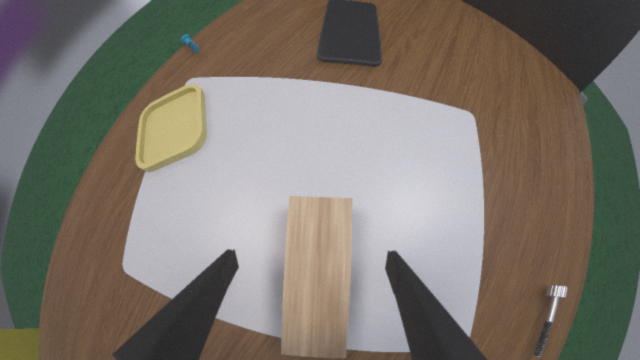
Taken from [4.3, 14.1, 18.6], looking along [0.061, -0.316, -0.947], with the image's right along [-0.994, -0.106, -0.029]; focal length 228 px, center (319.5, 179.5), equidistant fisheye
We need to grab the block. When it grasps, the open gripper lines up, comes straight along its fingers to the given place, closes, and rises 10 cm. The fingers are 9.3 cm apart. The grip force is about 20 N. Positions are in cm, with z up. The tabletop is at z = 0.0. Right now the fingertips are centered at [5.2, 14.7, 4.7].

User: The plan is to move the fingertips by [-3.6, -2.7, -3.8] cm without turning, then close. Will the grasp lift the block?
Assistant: No.

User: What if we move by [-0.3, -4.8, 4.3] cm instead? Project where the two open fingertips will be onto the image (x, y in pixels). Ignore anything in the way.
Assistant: [227, 162] and [416, 160]

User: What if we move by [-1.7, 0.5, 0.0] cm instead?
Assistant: [261, 270] and [411, 268]
